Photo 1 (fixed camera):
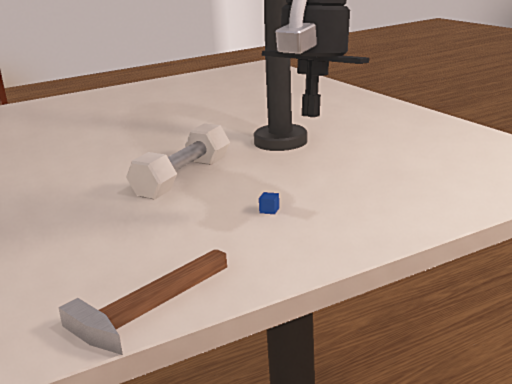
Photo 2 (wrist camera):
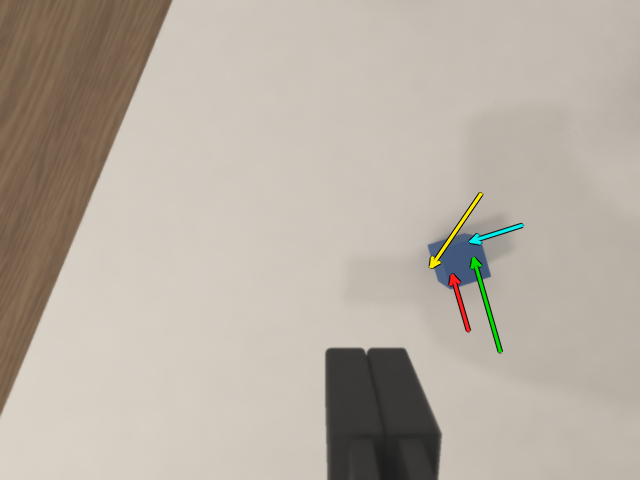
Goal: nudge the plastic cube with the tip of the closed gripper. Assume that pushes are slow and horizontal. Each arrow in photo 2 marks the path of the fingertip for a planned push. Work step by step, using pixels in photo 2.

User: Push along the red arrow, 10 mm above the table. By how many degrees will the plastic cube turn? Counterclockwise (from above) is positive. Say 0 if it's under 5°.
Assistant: Center of mass: (457, 260)
Path: (468, 330) to (452, 275)
Looking along the push, its line passes 5 mm left of the center of mass.
Pushing on the left turns it clockwise.
Answer: -17
